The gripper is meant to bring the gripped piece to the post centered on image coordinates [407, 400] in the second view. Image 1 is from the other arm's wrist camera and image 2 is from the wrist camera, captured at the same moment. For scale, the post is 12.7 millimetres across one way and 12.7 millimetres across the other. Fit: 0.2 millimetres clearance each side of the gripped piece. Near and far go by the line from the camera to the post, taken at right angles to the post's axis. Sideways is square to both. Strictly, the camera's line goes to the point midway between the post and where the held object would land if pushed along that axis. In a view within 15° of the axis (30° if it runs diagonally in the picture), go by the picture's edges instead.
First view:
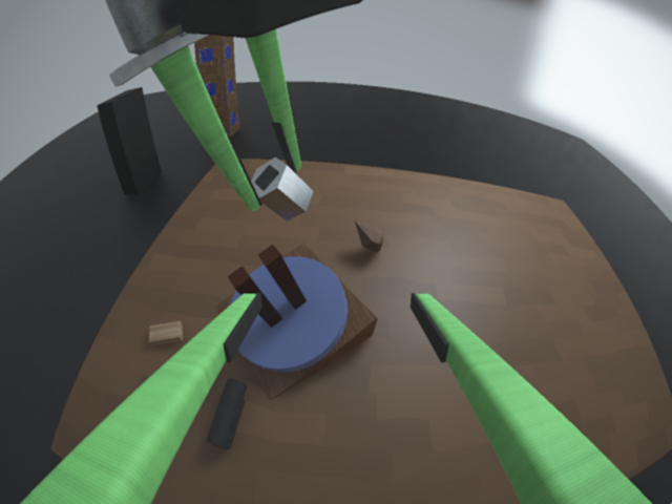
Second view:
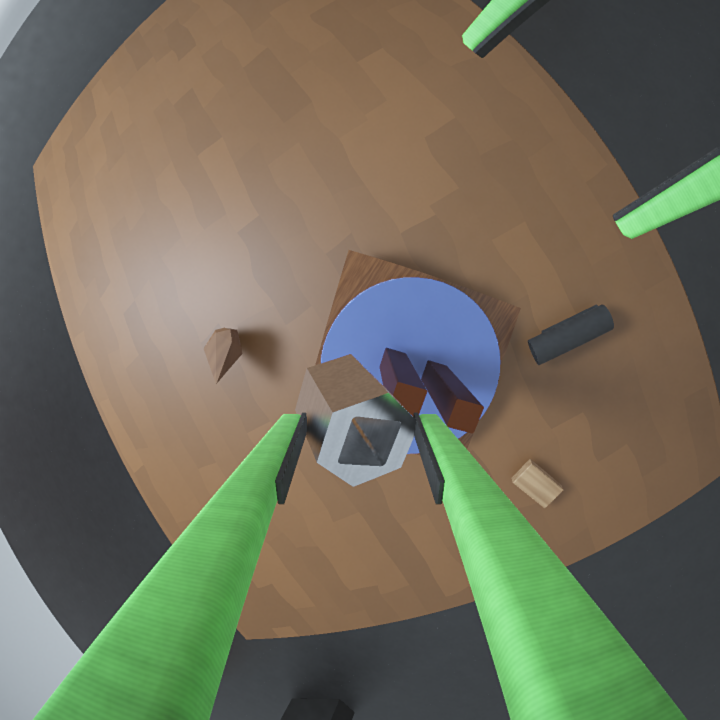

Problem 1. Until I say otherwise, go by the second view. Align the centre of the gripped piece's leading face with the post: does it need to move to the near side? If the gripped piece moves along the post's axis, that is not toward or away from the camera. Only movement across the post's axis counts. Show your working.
The second view: leading end at (337, 394), post at (407, 400)
The first view: leading end at (294, 201), post at (269, 254)
Let g be the gap along the axis, d the offset away from the second view's camera, and s the offset to the right in the second view
s ≈ -23.2 mm
In the second view it looks -8.7 mm out along the axis: 0.36 g + 0.91 d + 0.21 s = -8.7
In the first view it looks 19.6 mm out along the axis: 0.67 g + 0.63 d - 0.38 s = 19.6
Solving: g = 31.9 mm, d = -16.8 mm
Answer: no
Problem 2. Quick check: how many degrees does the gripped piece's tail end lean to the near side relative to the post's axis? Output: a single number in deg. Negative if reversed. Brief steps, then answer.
Leading end at (337, 394)
20 mm back along its center line: (360, 429)
If it were straight, that would be at (332, 421)
The difference has a component of 13.8 px to the far side
At about 3.71 px/mm, that's 13.8 / 3.71 = 3.7 mm
Its tail end leans asin(3.7 / 20) = 11° that way, so its leading end points to the near side
Answer: -11
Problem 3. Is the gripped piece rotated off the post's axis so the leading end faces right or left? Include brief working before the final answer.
Leading end at (337, 394)
20 mm back along its center line: (360, 429)
If it were straight, that would be at (332, 421)
The difference has a component of 25.6 px right
At about 4.03 px/mm, that's 25.6 / 4.03 = 6.4 mm
Its tail end leans asin(6.4 / 20) = 19° that way, so its leading end points left
Answer: left
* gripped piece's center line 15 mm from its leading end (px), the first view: (279, 188)
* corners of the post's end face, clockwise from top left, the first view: (257, 254), (272, 244), (281, 254), (266, 266)
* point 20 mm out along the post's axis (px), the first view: (258, 235)
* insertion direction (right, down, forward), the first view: [0.17, 0.59, 0.79]
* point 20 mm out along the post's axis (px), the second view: (414, 420)
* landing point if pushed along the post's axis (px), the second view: (342, 367)
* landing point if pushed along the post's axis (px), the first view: (307, 235)
